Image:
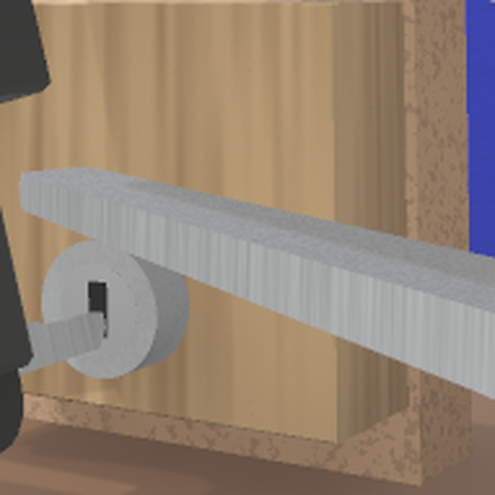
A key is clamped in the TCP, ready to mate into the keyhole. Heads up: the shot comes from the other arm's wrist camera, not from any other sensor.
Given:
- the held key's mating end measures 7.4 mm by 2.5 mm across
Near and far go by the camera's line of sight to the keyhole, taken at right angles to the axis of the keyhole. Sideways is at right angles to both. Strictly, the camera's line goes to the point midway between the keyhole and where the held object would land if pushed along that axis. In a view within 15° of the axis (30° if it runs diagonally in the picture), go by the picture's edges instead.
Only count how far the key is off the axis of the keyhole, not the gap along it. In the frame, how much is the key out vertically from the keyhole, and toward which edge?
2 mm, toward the bottom edge

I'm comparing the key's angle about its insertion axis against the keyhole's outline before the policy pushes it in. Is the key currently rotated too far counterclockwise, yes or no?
Yes.
